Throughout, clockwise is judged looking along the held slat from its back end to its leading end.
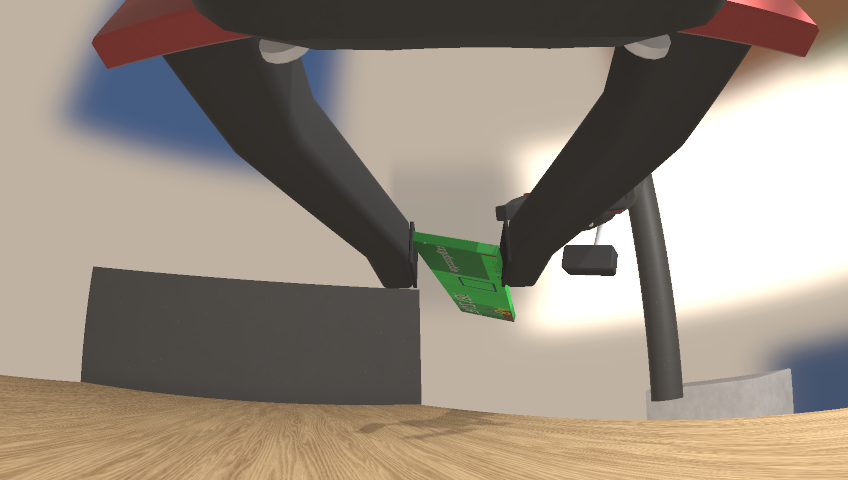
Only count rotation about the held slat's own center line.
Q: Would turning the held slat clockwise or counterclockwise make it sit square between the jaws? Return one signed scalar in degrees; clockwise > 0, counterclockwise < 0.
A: -15
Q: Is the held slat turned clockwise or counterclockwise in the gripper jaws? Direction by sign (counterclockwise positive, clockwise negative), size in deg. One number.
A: -15
